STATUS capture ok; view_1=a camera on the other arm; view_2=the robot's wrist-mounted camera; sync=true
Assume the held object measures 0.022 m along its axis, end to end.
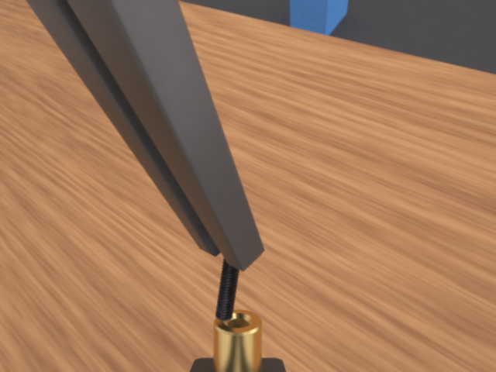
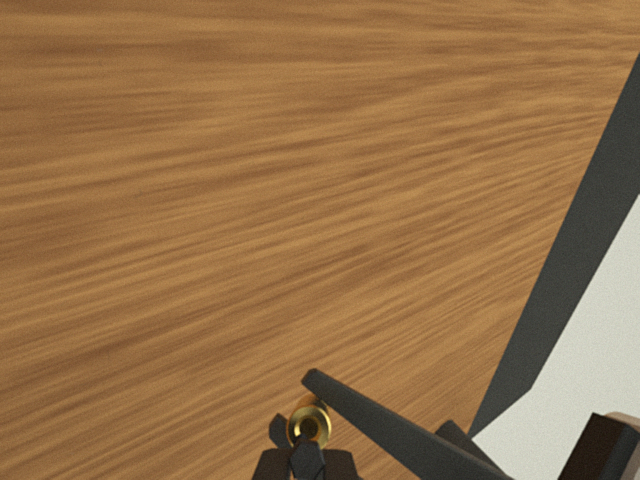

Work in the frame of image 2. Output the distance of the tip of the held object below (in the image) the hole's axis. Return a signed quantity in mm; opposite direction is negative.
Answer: 2.7
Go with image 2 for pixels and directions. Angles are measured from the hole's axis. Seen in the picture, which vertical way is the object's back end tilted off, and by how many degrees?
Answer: Up, 5°
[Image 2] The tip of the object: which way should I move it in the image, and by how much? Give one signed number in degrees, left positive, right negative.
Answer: -7°
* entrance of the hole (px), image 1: [237, 320]
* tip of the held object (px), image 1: [223, 316]
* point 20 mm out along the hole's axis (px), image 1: [238, 231]
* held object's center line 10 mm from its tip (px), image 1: [230, 273]
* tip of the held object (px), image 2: [301, 442]
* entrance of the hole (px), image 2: [308, 429]
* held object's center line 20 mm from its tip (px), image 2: [306, 459]
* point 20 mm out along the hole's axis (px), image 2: [302, 452]
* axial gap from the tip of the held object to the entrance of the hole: 1.0 mm
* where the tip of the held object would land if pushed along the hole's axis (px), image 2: [301, 441]
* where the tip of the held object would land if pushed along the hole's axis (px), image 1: [223, 320]
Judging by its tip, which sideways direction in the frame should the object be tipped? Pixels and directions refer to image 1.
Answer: Right
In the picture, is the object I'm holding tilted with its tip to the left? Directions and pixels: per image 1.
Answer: Yes
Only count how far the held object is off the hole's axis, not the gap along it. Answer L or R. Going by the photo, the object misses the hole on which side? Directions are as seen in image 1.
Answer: L
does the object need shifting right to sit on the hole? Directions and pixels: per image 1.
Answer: yes
